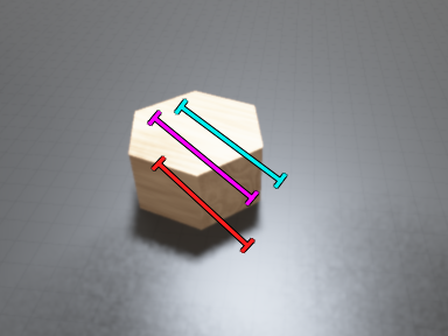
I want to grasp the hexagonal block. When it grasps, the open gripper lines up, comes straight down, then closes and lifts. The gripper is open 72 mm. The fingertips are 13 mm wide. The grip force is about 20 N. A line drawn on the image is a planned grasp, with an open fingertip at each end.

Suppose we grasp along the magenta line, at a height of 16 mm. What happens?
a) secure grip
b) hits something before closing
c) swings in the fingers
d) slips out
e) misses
a
